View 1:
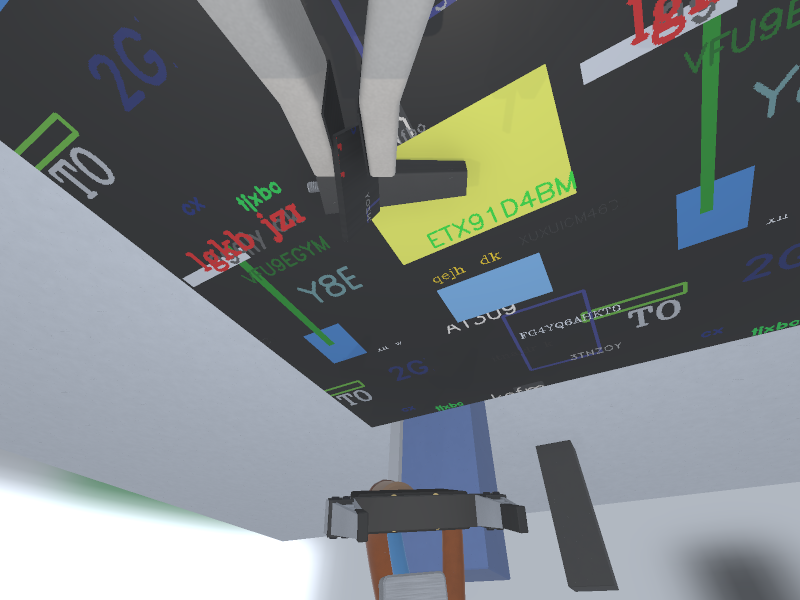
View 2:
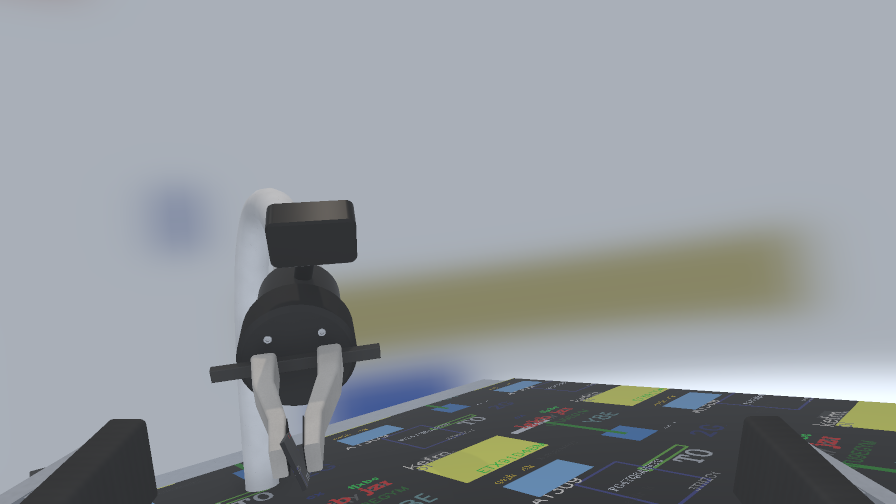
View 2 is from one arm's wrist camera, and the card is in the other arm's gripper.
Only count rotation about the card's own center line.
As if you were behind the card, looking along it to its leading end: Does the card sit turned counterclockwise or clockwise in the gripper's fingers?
Clockwise

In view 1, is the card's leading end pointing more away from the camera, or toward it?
Away

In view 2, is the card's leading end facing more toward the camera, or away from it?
Toward
